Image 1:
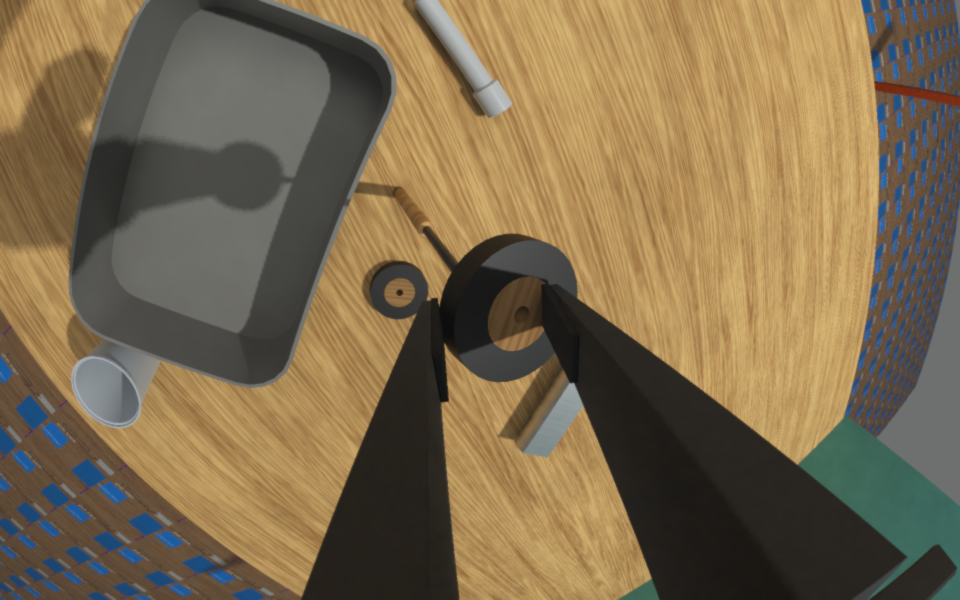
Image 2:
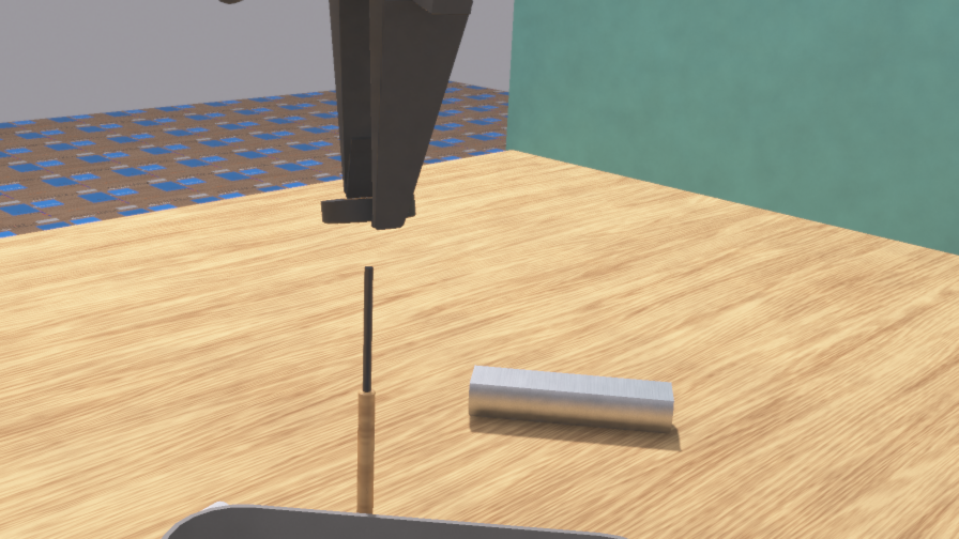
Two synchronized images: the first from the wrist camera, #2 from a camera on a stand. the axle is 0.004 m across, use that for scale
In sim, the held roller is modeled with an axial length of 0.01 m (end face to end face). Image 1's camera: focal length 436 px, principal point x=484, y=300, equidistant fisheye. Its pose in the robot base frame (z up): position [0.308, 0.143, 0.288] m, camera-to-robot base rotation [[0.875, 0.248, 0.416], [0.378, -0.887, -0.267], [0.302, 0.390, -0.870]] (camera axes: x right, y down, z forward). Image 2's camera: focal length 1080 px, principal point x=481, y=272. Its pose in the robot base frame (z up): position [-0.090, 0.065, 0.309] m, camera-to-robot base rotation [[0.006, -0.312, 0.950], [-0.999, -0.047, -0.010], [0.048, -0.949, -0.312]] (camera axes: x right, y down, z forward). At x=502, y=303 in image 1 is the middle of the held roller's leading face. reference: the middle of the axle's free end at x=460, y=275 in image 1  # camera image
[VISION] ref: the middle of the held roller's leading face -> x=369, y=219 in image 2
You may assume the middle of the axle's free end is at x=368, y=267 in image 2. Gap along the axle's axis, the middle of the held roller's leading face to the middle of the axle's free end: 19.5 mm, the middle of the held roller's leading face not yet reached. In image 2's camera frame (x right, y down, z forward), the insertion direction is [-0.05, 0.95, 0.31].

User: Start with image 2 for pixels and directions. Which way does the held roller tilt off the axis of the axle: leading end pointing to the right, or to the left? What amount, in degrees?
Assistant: right, 6 degrees

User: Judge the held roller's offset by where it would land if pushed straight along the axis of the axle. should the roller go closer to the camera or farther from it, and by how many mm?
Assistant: closer to the camera, 7.4 mm

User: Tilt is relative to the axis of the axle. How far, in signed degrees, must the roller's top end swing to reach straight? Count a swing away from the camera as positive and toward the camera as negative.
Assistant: -13°

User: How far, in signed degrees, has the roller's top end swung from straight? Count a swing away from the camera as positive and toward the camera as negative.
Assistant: +13°
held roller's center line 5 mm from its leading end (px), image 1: x=512, y=309
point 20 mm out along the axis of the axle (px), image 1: x=478, y=299
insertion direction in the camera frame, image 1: [-0.30, -0.39, 0.87]
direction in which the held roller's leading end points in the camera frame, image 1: [-0.52, -0.32, 0.79]
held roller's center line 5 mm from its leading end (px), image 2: x=368, y=208
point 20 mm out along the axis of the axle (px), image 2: x=369, y=223
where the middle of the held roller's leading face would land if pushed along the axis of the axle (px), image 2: x=368, y=262
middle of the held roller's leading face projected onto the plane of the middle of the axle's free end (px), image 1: x=481, y=279

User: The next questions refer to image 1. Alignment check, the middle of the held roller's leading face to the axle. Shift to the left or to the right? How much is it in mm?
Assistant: left, 7.1 mm
